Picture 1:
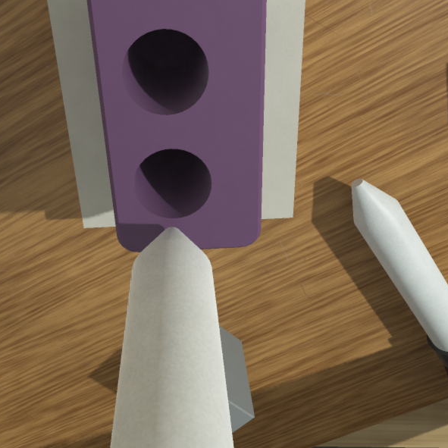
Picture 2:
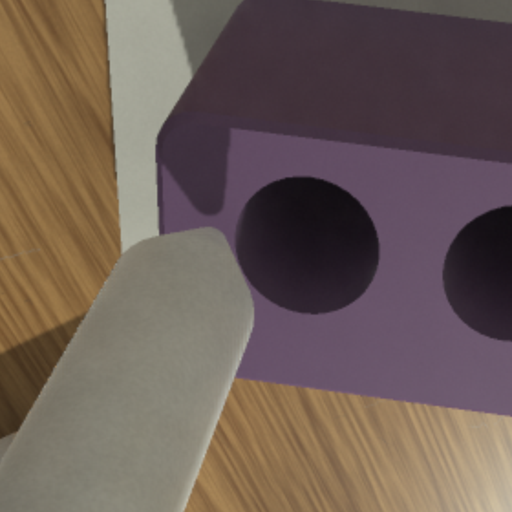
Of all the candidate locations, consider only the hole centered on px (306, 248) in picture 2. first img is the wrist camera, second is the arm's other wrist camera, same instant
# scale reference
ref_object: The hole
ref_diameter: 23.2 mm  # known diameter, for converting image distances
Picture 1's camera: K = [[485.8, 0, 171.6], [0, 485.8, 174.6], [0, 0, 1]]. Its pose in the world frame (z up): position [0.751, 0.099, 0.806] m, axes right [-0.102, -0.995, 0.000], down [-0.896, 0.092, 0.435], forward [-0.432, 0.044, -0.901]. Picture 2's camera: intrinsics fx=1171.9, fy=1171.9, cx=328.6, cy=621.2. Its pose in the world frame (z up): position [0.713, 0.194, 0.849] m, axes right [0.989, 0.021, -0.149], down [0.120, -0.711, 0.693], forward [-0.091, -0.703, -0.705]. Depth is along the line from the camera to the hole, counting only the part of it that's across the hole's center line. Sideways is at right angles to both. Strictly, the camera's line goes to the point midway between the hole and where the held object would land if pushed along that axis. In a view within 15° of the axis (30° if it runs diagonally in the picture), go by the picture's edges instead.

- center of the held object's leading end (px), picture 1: [172, 234]
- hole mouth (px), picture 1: [172, 184]
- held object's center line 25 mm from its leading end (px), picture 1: [172, 287]
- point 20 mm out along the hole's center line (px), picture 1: [172, 219]
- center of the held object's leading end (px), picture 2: [210, 243]
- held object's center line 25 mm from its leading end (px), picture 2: [171, 325]
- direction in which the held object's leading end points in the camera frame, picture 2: [0.15, -0.69, 0.71]
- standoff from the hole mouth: 4.4 mm
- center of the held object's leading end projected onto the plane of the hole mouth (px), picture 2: [216, 230]
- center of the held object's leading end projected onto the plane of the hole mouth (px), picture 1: [172, 226]

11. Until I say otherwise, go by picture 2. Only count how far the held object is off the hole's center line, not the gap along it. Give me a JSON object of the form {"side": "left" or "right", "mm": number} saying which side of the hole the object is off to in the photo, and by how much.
{"side": "left", "mm": 14.0}

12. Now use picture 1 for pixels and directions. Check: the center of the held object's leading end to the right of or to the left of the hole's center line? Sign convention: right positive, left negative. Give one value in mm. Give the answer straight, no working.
-0.2
